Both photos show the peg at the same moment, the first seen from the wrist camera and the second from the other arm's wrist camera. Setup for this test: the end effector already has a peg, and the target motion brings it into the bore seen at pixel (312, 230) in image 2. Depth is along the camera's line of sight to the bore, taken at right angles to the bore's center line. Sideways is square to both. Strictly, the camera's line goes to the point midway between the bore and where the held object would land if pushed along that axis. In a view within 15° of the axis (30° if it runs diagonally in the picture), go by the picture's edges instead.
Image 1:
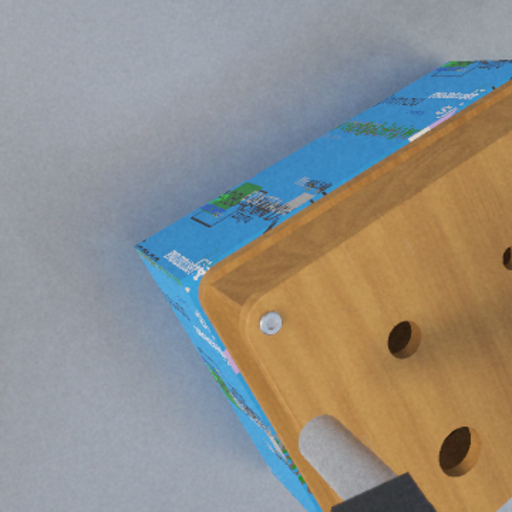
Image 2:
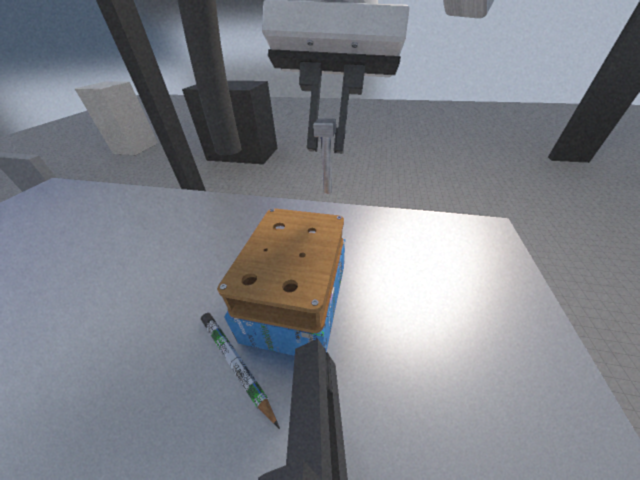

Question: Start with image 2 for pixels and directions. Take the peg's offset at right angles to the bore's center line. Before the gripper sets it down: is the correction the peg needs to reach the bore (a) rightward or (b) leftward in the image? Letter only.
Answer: b
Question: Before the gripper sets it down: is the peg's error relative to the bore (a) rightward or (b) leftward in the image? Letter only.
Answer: a
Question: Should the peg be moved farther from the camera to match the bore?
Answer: No
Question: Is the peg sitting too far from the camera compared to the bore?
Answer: Yes
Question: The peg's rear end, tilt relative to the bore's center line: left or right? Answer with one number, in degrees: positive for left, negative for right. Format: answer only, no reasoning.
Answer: 1
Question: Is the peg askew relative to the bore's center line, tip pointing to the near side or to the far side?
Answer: Near side
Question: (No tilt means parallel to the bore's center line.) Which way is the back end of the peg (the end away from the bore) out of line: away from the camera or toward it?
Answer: Away from the camera
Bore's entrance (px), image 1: [404, 339]
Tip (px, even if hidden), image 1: [319, 436]
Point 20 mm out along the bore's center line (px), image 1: [453, 365]
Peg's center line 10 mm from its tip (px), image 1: [342, 460]
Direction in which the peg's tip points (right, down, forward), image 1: [-0.53, -0.13, 0.84]
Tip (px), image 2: [327, 192]
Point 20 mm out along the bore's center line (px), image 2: [310, 213]
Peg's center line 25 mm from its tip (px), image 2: [326, 167]
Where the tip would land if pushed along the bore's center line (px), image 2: [328, 213]
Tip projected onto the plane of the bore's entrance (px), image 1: [269, 392]
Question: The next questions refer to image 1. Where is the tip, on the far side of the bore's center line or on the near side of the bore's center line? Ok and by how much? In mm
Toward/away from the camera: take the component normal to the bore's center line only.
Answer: 21.2 mm to the near side
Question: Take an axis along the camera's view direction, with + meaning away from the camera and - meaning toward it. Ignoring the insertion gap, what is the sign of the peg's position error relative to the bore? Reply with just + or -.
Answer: -
